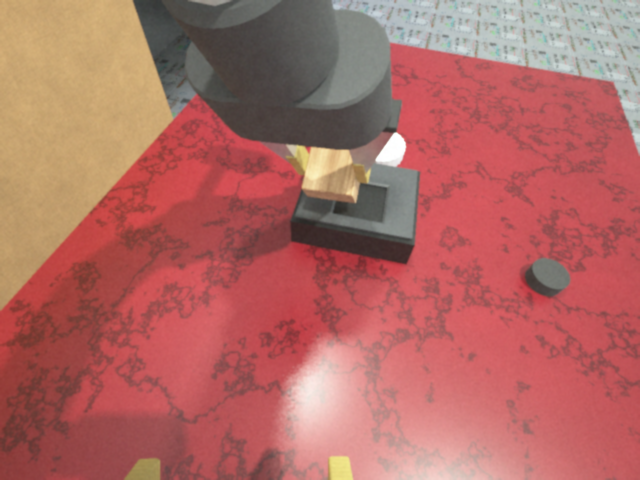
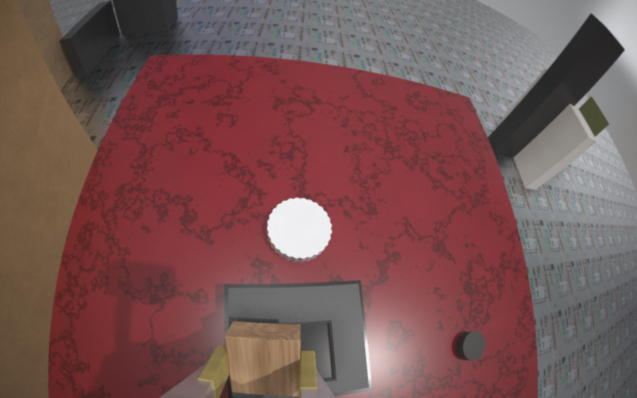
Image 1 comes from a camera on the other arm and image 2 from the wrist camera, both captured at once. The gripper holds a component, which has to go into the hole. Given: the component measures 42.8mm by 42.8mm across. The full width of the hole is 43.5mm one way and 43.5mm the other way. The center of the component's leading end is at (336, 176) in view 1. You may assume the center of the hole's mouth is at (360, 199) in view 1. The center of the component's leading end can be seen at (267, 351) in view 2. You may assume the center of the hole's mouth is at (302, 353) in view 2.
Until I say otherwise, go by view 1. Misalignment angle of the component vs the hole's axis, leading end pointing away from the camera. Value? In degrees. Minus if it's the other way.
26.7

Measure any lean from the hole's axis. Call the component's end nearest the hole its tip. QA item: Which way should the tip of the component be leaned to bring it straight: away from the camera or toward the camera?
The tip should be leaned 26.7° toward the camera.

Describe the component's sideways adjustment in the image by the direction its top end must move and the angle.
Right, 10.4°

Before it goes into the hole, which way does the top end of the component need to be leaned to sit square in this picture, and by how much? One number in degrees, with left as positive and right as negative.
-10.4°

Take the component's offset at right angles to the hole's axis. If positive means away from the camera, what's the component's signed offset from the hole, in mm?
+6.0 mm

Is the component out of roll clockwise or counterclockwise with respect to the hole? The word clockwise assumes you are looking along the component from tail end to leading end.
Clockwise

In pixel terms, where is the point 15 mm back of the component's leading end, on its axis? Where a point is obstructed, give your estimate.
(333, 170)

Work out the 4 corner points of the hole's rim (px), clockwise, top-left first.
(341, 178), (387, 186), (382, 221), (332, 212)

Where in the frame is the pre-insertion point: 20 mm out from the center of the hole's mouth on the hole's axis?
(363, 183)

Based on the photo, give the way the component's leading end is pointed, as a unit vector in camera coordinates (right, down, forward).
[0.21, 0.19, 0.96]

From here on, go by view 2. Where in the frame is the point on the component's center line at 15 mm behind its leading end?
(264, 363)

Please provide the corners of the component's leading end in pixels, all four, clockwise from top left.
(234, 321), (299, 324), (299, 376), (239, 373)

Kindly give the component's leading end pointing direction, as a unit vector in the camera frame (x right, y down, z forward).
[-0.04, -0.01, 1.00]

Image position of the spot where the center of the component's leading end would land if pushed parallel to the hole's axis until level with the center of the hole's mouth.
(267, 349)

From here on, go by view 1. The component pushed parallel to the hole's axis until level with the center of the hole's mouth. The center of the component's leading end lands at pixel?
(334, 190)

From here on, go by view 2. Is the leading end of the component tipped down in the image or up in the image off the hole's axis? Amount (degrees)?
Up, 27.6°

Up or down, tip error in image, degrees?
Up 27.6°
